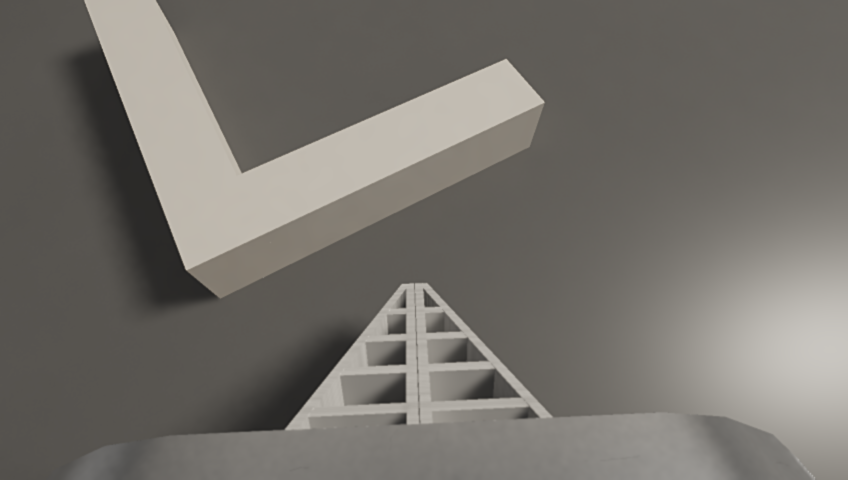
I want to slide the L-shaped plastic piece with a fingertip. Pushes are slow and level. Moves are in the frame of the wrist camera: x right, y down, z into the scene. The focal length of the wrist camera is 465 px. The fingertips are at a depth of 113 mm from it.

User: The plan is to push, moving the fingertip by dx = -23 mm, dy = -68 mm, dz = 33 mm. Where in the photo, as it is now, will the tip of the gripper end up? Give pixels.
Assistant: (343, 71)

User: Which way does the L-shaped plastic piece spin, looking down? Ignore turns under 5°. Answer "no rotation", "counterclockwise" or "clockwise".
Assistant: counterclockwise
